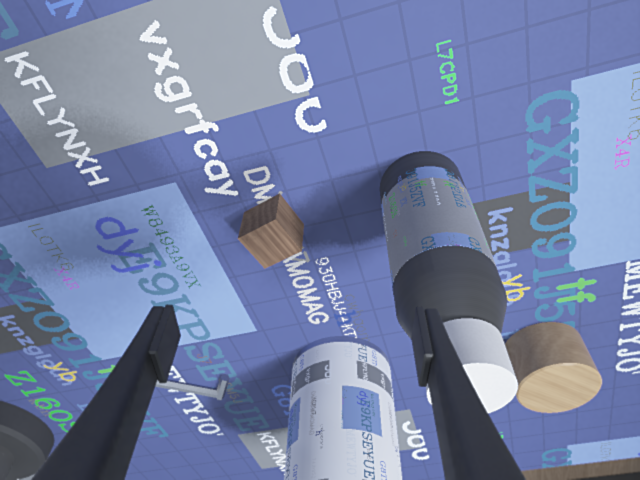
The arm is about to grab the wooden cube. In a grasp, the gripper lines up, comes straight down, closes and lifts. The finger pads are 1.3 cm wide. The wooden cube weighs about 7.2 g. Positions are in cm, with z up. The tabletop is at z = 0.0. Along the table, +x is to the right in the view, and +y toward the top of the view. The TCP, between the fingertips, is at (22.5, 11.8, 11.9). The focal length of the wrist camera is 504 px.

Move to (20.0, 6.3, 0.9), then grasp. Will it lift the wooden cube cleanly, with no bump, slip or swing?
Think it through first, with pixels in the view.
Open fingertips: (200, 235) and (327, 236)
Their height above the table: 0.9 cm
Way in: clear.
The fingers overlap it by 1.4 cm from their tips.
Width at the pads: 2.8 cm
Once gripped, the pads press on it about 10° from head-on.
Weight: about 7.2 g
Center of mass: (272, 231), 0.5 cm horizontally from the middle of where it's gripped
The pads can hold that.
Answer: Yes.
